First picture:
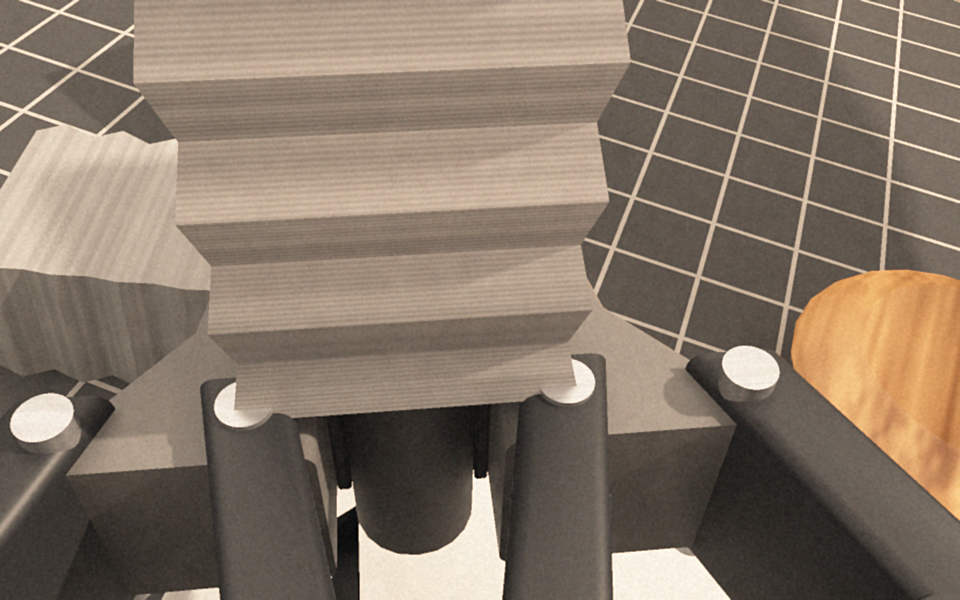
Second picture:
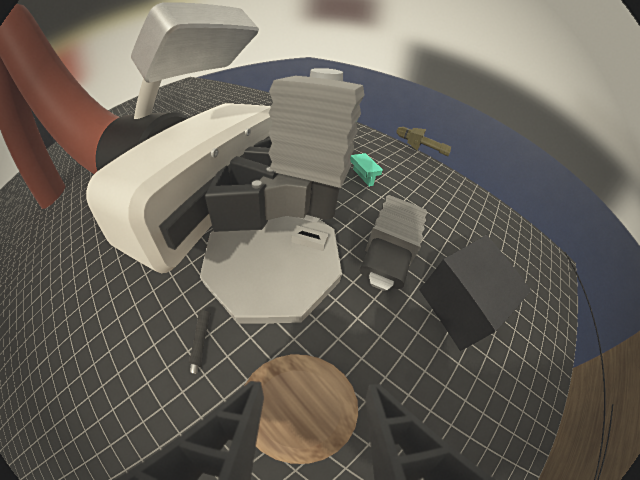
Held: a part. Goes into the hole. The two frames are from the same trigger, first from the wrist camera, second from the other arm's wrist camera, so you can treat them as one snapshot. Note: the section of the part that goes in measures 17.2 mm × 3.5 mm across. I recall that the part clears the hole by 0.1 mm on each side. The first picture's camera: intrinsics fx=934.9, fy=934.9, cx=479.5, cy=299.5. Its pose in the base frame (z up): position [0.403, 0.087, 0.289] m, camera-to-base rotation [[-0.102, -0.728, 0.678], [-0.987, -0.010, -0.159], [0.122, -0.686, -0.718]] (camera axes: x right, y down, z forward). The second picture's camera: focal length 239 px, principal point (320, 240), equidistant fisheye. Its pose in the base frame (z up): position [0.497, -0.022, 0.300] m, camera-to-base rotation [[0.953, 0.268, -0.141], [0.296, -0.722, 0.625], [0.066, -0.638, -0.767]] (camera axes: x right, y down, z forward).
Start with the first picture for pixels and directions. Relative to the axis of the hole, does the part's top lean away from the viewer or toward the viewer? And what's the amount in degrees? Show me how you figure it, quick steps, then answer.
If it were straight, the part would be seen about 34° from end-on
It's seen about 34° from end-on
Its top leans 34 - 34 = 0°
Answer: 0°
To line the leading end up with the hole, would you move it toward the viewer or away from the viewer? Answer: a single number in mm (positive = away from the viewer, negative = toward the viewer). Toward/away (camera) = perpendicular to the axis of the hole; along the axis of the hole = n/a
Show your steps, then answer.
The first picture: leading end at (412, 464), hole at (345, 560)
The second picture: leading end at (307, 219), hole at (309, 234)
Let g be the gap along the axis, d the offset away from the first picture's camera, and s the offset to the right in the first picture
s ≈ 7.4 mm
In the first picture it looks 11.1 mm out along the axis: 0.47 g + 0.88 d - 0.05 s = 11.1
In the second picture it looks 9.6 mm out along the axis: 0.66 g - 0.29 d - 0.7 s = 9.6
Solving: g = 22.8 mm, d = 0.9 mm
Answer: -0.9
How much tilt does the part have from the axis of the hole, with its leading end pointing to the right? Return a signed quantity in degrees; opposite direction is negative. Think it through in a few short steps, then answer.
Leading end at (412, 464)
50 mm back along its center line: (390, 116)
If it were straight, that would be at (455, 119)
The difference has a component of 65.3 px to the left
At about 12.42 px/mm, that's 65.3 / 12.42 = 5.3 mm
Its top leans asin(5.3 / 50) = 6° that way, so its leading end points to the right
Answer: +6
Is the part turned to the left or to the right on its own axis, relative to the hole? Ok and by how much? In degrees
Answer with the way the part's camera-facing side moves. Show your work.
Across its leading end, its midline runs from (402, 465) to (422, 463)
Matched to the hole, that would run from (402, 465) to (422, 463)
So it's rolled about 0°
Answer: 0°
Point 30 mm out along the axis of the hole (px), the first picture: (350, 431)
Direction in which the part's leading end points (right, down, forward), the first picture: [-0.02, 0.69, 0.73]
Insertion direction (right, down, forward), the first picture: [-0.12, 0.69, 0.72]
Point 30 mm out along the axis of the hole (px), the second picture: (311, 202)
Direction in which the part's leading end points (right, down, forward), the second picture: [-0.10, 0.71, 0.70]
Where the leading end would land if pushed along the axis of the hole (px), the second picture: (306, 242)
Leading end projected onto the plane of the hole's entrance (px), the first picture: (400, 558)
